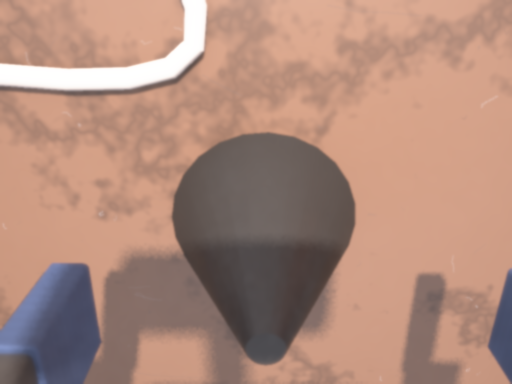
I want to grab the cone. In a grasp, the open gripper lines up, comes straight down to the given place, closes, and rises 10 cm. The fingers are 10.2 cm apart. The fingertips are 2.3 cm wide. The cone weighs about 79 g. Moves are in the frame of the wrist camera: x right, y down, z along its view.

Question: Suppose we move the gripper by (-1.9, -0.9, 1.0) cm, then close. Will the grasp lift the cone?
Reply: Yes.
